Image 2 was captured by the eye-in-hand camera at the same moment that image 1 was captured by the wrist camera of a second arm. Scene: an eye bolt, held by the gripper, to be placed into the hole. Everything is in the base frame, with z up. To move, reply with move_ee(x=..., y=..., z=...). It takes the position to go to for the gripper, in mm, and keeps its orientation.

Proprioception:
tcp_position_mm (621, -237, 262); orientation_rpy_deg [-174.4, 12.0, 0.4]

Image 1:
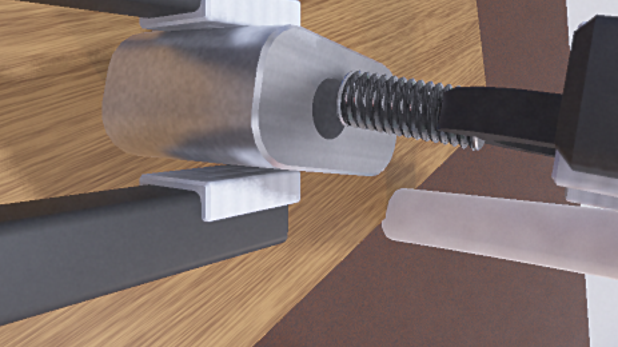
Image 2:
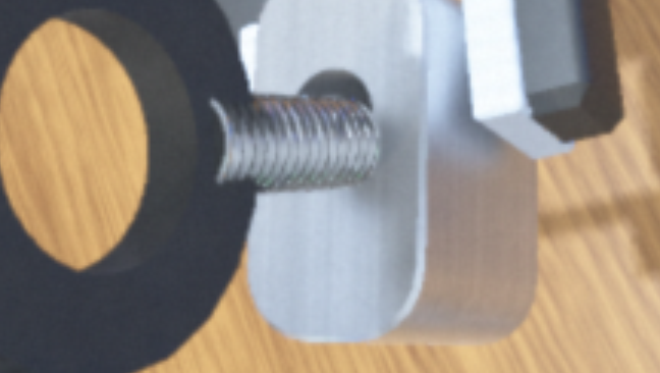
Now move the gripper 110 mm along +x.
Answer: move_ee(x=731, y=-237, z=262)
